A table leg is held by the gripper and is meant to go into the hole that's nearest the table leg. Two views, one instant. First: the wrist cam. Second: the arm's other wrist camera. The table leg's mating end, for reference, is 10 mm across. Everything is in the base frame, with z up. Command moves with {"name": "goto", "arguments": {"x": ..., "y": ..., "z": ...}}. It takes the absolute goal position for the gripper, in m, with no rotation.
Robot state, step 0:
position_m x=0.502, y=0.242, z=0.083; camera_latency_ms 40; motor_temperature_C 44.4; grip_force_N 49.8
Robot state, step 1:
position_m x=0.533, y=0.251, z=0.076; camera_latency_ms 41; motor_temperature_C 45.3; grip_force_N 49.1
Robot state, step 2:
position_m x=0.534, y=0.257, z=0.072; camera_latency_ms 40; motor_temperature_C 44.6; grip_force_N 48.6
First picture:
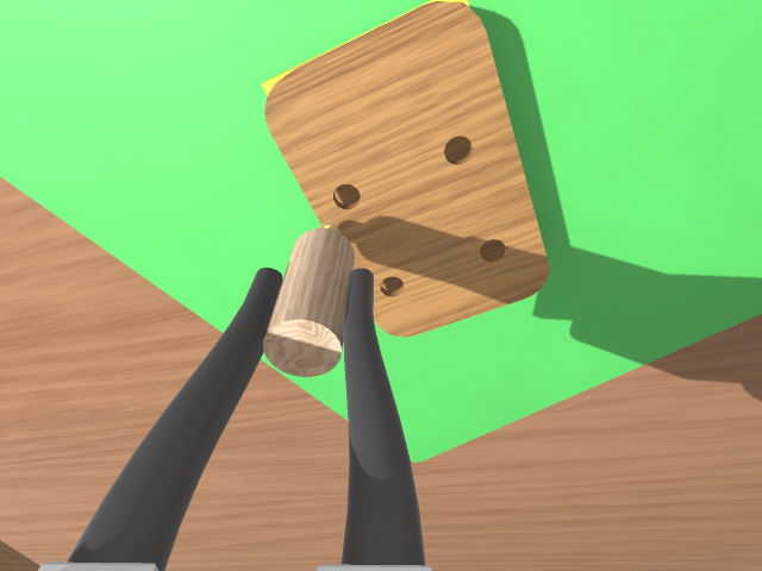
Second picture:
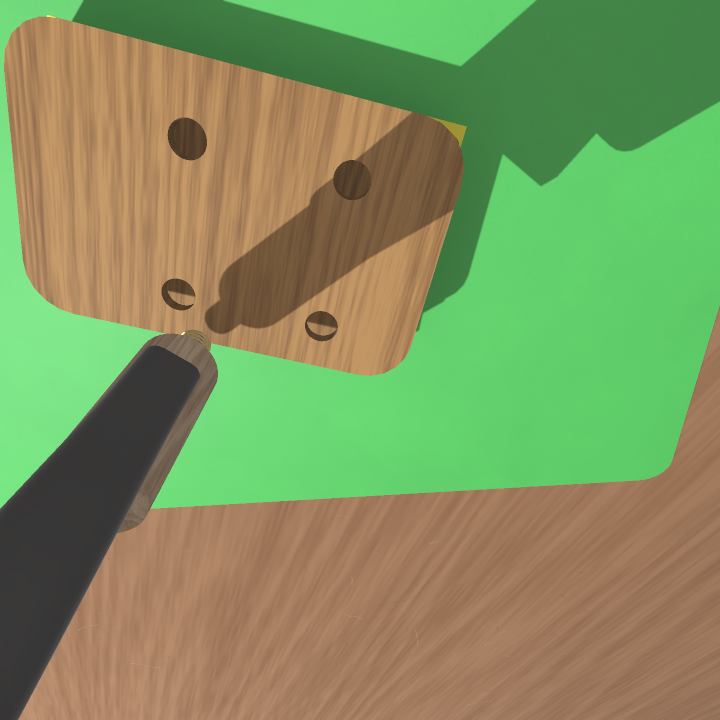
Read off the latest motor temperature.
44.6 C

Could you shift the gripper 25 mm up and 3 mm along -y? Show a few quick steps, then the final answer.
Now at x=0.534, y=0.257, z=0.072
Move by x=0.000, y=-0.003, z=0.025
x: 0.534 + 0.000 = 0.534
y: 0.257 - 0.003 = 0.254
z: 0.072 + 0.025 = 0.097
So: {"name": "goto", "arguments": {"x": 0.534, "y": 0.254, "z": 0.097}}

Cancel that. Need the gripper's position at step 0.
x=0.502, y=0.242, z=0.083
